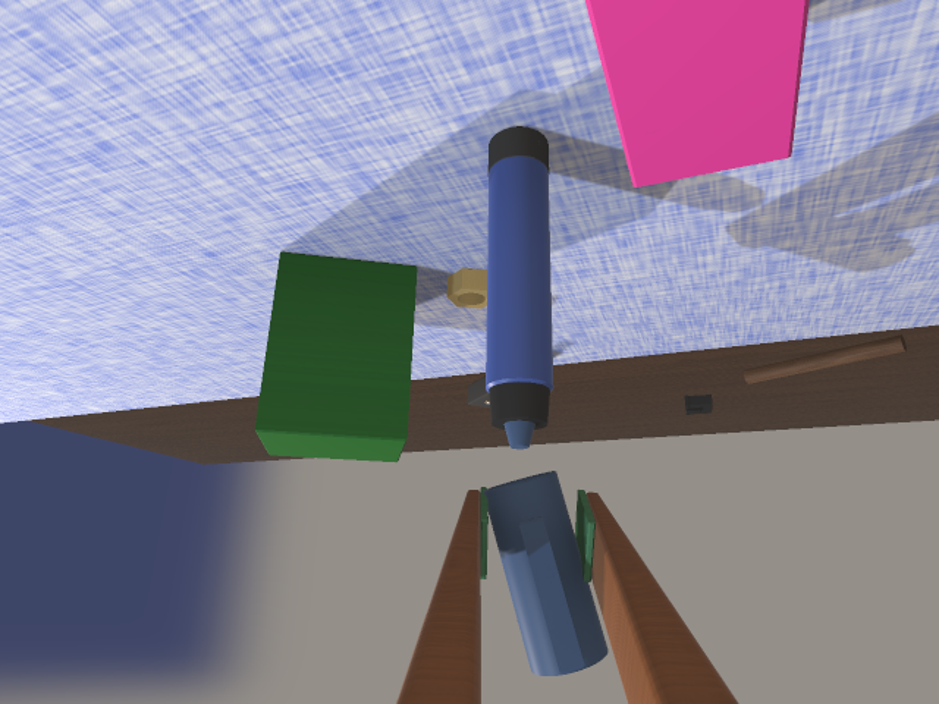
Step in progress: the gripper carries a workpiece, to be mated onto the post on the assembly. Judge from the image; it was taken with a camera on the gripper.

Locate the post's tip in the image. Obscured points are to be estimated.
(519, 447)
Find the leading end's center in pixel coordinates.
(519, 480)
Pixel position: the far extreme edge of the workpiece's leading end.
(517, 479)
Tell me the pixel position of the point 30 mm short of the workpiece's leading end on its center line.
(556, 614)
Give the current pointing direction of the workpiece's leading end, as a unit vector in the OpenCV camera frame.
[-0.26, -0.95, 0.17]
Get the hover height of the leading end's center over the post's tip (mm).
5.9 mm
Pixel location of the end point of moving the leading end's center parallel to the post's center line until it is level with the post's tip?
(519, 454)
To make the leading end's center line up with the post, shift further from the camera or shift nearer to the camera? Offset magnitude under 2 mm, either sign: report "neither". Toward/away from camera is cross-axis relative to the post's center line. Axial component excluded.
Nearer
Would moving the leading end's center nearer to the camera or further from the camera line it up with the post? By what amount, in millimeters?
Nearer, 8.2 mm
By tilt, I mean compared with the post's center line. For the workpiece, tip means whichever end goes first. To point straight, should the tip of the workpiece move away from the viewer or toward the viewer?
away
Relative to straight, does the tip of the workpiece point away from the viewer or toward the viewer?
toward
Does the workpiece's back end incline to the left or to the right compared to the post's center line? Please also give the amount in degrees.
Right, 16°
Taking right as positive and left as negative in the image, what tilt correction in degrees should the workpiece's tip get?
16°
